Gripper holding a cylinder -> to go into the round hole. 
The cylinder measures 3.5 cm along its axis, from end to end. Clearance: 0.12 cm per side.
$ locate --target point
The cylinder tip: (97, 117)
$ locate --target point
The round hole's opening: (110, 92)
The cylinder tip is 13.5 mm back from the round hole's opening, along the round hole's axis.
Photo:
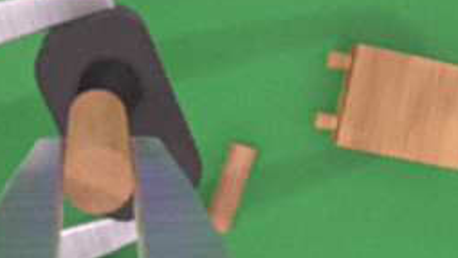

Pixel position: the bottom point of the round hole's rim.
(110, 123)
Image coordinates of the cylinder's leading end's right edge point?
(125, 117)
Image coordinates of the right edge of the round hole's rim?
(142, 92)
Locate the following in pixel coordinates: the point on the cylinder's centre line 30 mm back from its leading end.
(98, 170)
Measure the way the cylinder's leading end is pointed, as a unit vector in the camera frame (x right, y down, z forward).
[-0.03, -0.26, 0.96]
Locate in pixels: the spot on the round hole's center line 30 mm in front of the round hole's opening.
(113, 135)
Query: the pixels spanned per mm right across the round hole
5.2
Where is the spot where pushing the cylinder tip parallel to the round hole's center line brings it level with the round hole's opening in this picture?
(97, 99)
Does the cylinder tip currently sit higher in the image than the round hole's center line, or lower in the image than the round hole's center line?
lower
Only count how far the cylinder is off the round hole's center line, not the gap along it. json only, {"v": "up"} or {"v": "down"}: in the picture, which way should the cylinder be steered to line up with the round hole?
{"v": "up"}
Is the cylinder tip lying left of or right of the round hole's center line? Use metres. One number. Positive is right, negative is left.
-0.0025
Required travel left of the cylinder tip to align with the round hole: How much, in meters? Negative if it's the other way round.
-0.0025
